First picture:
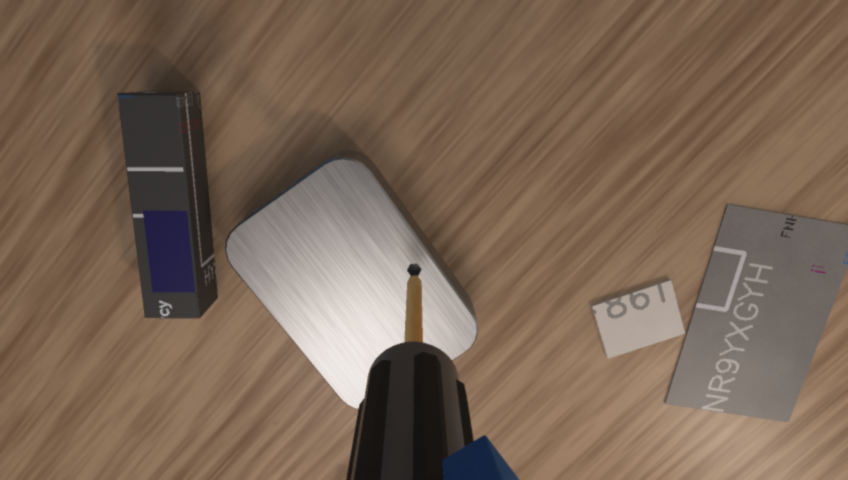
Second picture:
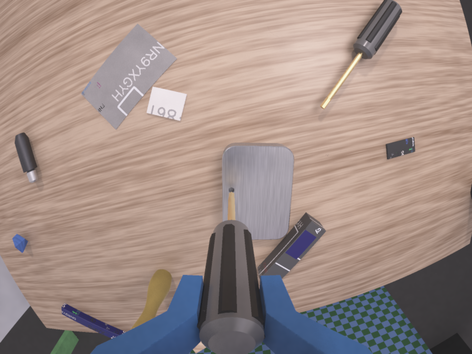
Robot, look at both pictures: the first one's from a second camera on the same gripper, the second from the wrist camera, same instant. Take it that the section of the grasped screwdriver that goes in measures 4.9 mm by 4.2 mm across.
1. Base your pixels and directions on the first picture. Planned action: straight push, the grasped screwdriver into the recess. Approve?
Yes. It's lined up and straight, so push it straight in.

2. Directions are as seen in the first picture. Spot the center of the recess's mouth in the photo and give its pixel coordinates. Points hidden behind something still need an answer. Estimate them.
[414, 269]

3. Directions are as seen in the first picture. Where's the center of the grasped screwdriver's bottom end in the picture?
[414, 281]

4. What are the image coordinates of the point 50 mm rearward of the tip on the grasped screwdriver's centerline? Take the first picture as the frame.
[413, 347]

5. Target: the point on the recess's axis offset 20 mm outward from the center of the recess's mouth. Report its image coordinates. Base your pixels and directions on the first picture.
[414, 289]

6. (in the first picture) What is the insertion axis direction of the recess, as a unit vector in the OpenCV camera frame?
[-0.02, -0.27, 0.96]

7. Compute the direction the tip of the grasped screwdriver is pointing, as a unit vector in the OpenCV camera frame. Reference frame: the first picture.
[-0.01, -0.27, 0.96]

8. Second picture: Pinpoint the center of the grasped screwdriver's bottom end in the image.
[231, 194]

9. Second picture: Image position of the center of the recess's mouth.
[231, 190]

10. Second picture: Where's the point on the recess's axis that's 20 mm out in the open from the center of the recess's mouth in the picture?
[231, 198]

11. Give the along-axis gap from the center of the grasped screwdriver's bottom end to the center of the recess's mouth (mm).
11.6 mm

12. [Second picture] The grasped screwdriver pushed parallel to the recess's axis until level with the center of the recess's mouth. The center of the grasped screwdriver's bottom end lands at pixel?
[231, 189]

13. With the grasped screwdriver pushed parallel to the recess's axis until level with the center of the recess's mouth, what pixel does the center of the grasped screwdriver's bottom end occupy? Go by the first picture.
[414, 270]
